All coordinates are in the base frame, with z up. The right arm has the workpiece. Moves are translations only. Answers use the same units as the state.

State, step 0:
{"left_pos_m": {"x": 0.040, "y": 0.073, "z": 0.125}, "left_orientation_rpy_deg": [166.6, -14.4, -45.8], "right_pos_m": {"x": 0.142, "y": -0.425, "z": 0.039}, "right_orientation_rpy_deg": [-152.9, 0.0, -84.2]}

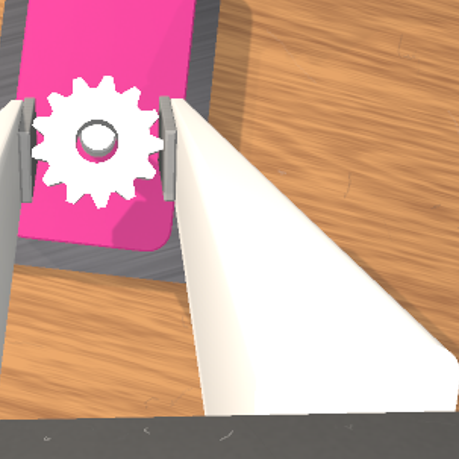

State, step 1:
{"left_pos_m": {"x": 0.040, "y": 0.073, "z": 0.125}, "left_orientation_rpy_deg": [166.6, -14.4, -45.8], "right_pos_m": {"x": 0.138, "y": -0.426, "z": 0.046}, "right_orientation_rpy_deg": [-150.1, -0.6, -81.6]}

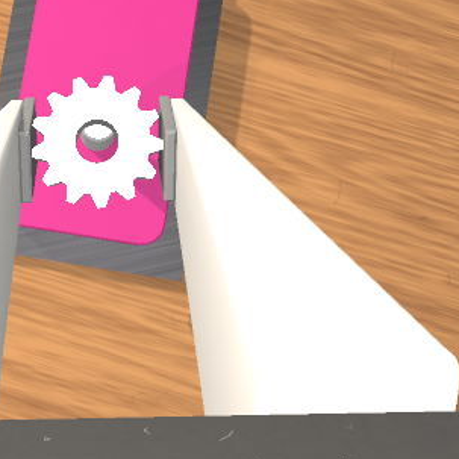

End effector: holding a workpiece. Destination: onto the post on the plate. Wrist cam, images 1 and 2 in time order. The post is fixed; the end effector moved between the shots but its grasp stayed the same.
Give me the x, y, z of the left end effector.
{"x": 0.040, "y": 0.073, "z": 0.125}

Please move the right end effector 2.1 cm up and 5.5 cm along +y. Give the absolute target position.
{"x": 0.138, "y": -0.371, "z": 0.067}

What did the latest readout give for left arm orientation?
[166.6, -14.4, -45.8]
